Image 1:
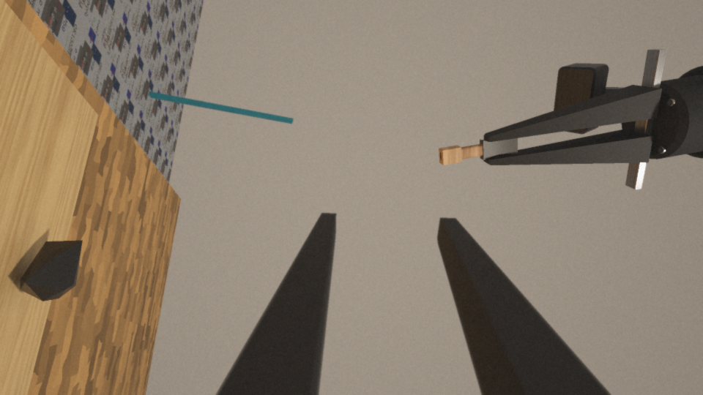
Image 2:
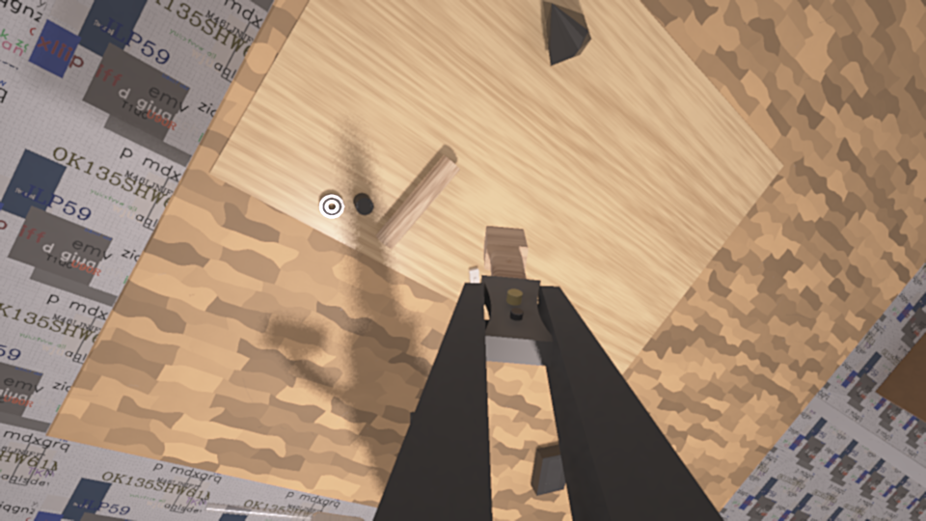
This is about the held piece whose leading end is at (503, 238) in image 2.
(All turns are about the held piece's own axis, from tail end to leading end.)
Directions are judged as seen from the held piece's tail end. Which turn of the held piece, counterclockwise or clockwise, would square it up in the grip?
counterclockwise

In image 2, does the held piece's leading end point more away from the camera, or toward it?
away

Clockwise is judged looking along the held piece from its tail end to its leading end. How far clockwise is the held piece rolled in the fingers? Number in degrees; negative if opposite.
+3

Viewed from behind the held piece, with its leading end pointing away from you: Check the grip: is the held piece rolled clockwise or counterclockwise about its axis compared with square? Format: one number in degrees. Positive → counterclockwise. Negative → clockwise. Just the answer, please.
-3
